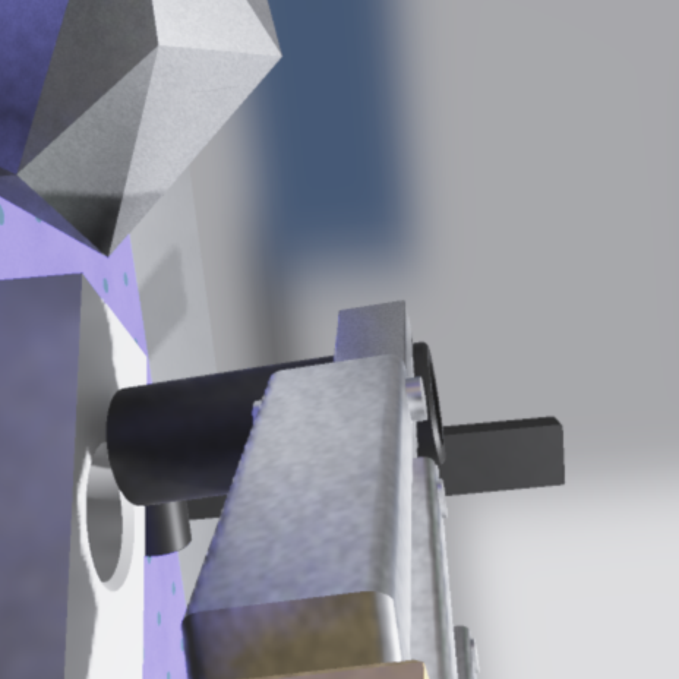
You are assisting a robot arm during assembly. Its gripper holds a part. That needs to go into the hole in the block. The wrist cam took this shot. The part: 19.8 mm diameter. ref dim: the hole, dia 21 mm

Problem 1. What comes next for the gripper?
Tilt the part's back end 2.7° toward the bottom of the picture and 7.2° away from the viewer, pivoting on its tip. Shift the part 10.9 mm toward the bottom of the picture and 1.0 mm toward the viewer. Then push it straight in.
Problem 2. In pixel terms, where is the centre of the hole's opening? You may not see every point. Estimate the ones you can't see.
(112, 515)
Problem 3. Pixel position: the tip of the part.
(134, 446)
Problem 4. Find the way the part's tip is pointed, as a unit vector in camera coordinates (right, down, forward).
[-0.98, 0.15, 0.10]
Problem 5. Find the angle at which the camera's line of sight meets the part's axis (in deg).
66.5°
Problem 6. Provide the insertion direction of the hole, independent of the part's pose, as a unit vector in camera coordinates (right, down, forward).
[-1.00, 0.09, -0.03]
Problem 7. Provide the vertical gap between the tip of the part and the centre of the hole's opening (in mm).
4.0 mm
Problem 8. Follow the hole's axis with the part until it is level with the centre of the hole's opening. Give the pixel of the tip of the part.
(109, 448)
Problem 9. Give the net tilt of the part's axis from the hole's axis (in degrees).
7.7°
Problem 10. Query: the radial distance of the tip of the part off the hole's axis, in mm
11.0 mm
